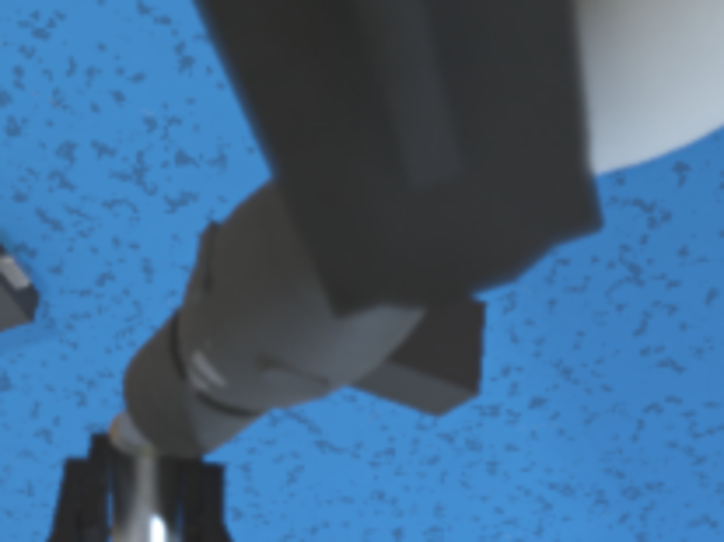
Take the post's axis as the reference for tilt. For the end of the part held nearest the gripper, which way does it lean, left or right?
right
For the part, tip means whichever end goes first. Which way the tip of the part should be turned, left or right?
It should be turned to the right.
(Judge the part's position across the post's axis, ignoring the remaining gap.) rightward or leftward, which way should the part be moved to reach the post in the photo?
leftward
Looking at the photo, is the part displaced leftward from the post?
No
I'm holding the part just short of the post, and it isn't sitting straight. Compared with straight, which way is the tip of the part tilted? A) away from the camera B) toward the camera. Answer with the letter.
A
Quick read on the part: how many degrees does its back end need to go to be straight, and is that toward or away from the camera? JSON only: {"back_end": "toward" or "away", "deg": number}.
{"back_end": "away", "deg": 25}
